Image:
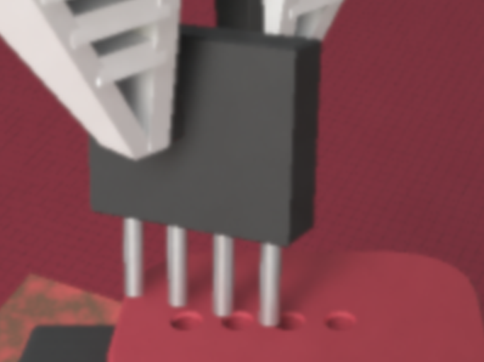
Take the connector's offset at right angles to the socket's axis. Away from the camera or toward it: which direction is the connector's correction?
Toward the camera.

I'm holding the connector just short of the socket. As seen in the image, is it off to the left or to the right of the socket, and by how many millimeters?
To the left, 6.1 mm

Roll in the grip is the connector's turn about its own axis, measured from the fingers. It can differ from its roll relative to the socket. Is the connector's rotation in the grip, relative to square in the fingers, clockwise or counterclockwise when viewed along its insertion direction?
Counterclockwise

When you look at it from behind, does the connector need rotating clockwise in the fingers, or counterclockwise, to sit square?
clockwise

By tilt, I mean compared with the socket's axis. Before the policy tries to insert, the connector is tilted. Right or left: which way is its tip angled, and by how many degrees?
Left, 3 degrees

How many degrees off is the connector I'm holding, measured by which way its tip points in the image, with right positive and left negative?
-3°

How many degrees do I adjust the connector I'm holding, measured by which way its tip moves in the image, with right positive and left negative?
3°

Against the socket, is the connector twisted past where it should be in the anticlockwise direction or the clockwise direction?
clockwise

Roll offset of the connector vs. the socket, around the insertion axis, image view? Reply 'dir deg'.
cw 23

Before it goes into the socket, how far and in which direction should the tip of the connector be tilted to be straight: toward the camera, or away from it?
10° away from the camera
